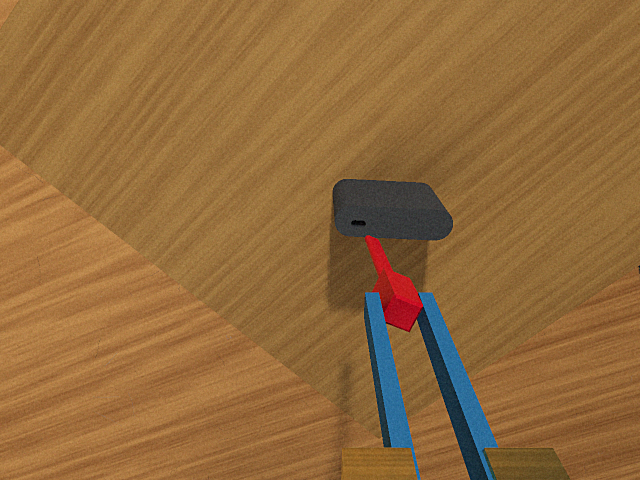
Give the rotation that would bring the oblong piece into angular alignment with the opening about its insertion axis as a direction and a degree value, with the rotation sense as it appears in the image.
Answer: anticlockwise 20 deg
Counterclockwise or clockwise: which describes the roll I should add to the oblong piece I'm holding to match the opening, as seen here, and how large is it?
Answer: Counterclockwise, 20°.
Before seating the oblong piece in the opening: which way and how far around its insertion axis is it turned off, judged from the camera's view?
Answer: clockwise 20°
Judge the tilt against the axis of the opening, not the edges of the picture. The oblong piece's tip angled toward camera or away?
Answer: away
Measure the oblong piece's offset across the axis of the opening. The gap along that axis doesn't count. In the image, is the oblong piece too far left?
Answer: No
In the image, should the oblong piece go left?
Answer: Yes
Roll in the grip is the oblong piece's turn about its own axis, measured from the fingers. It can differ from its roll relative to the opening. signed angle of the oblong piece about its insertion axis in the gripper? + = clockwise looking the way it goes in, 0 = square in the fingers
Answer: +23°
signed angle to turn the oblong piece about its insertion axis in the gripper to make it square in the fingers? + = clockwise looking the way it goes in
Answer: -23°
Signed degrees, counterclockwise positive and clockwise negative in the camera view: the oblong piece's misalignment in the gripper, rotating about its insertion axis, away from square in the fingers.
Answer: -23°
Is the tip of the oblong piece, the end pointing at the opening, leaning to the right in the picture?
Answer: No
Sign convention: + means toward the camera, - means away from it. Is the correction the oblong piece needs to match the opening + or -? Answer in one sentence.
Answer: The correction is -.
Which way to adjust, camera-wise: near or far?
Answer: Far.
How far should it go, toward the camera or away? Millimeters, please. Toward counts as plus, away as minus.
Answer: -4.2 mm
